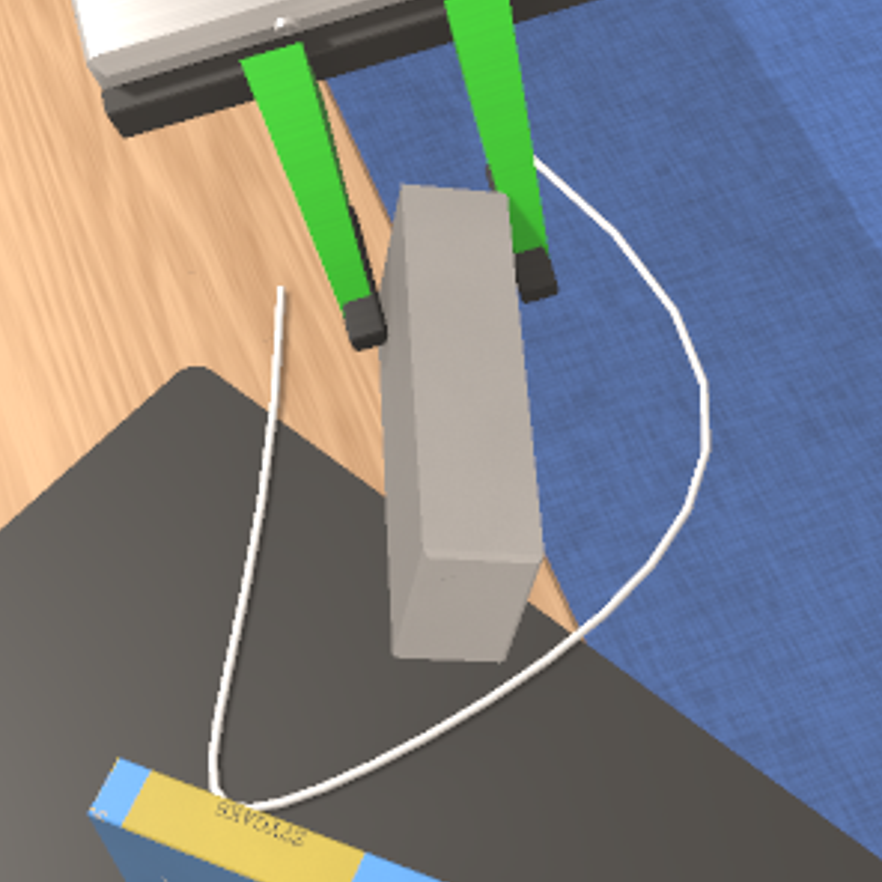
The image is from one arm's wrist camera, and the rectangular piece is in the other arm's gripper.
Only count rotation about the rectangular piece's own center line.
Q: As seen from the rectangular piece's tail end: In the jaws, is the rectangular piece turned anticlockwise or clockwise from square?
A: anticlockwise
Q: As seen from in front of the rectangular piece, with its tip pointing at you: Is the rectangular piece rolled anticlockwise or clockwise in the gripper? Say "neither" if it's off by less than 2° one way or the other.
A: clockwise
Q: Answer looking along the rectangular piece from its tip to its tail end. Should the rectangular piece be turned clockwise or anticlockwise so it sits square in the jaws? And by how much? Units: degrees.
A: 22° anticlockwise
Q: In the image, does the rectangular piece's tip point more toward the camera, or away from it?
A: toward
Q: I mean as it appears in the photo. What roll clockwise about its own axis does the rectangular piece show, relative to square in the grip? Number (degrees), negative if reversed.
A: 22
